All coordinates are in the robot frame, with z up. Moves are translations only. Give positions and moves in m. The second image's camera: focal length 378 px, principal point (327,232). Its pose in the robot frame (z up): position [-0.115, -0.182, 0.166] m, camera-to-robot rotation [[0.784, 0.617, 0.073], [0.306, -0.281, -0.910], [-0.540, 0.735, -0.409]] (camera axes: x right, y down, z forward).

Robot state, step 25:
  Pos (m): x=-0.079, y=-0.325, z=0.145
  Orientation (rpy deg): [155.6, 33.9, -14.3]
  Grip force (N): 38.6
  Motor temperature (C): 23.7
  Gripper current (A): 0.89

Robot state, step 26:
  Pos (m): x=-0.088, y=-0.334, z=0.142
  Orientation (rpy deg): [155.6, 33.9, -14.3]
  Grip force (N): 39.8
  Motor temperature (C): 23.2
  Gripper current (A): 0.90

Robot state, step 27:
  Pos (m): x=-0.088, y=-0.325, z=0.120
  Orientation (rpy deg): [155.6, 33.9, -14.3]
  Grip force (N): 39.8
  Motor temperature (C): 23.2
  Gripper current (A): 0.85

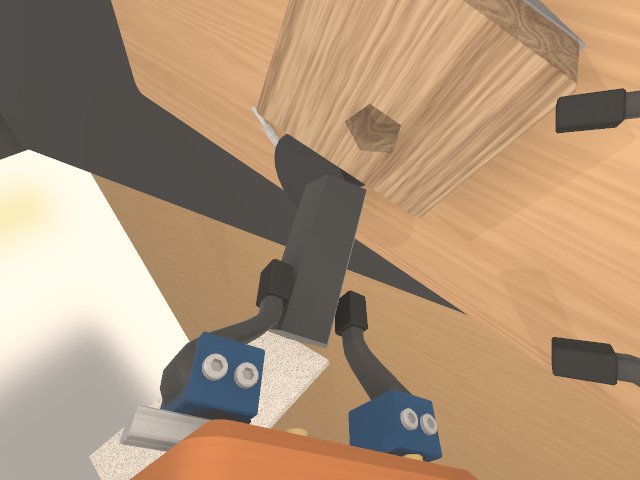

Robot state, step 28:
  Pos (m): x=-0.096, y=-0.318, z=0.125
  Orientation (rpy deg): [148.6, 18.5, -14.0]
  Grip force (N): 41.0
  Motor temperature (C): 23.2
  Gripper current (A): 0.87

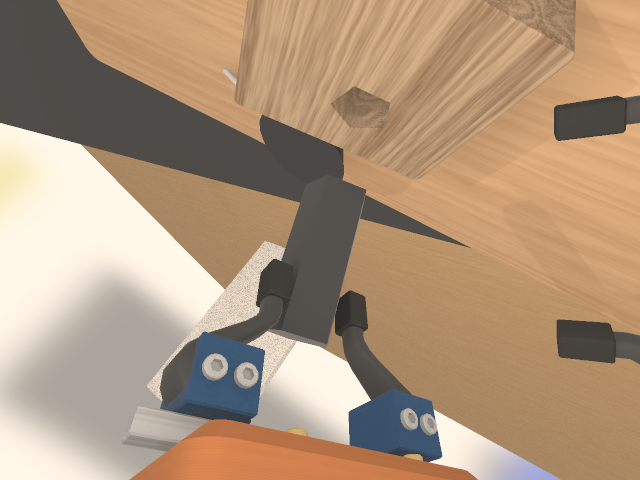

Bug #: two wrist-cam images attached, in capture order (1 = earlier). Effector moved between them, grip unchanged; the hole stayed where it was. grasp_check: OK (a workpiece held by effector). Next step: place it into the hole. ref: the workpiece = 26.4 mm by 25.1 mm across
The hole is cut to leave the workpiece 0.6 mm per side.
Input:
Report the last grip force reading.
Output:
41.0 N
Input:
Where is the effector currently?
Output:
x=-0.096, y=-0.318, z=0.125
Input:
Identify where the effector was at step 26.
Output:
x=-0.088, y=-0.334, z=0.142
